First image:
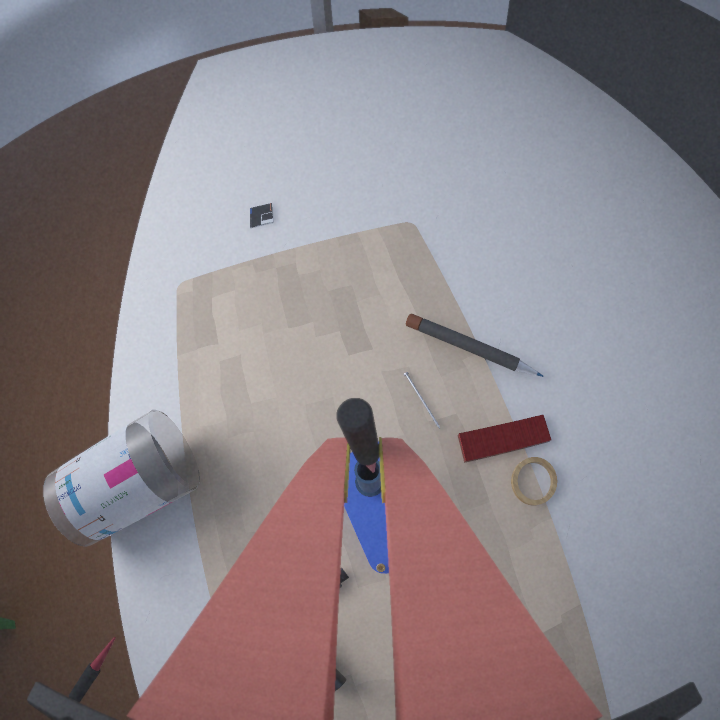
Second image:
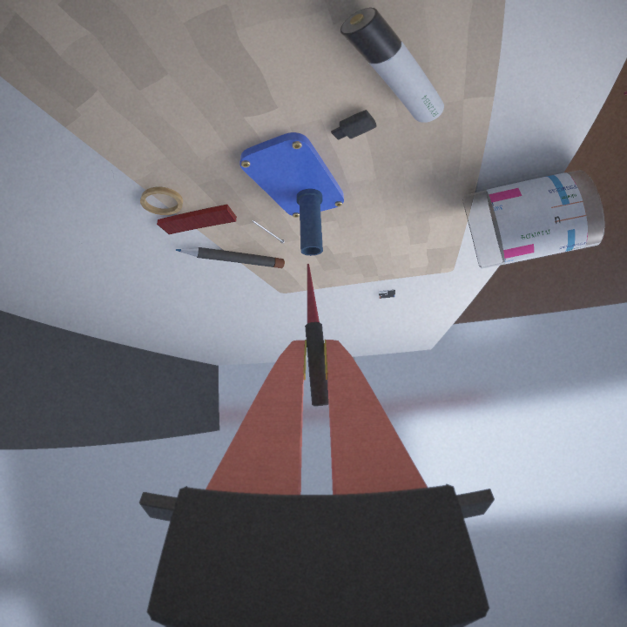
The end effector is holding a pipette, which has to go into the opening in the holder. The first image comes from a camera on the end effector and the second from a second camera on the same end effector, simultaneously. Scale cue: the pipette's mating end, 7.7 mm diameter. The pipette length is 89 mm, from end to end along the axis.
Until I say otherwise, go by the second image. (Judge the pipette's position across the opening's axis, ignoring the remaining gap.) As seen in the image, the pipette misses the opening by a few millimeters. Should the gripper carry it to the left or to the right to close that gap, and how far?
To the right, 2.8 mm
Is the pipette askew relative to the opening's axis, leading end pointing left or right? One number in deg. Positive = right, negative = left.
-2.5
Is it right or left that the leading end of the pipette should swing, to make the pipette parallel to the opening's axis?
right
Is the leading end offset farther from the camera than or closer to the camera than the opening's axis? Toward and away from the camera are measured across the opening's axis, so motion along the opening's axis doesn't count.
closer
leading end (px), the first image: (373, 470)
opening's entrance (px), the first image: (368, 469)
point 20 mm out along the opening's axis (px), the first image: (366, 462)
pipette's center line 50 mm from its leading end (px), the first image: (365, 447)
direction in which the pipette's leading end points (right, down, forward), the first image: [0.08, 0.46, 0.88]
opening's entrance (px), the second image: (311, 251)
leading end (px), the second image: (308, 264)
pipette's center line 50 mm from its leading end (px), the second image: (314, 340)
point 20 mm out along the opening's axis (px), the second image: (313, 279)
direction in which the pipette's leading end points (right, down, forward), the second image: [-0.09, -0.96, 0.26]
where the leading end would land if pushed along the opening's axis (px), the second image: (307, 249)
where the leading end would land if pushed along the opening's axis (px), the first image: (373, 474)
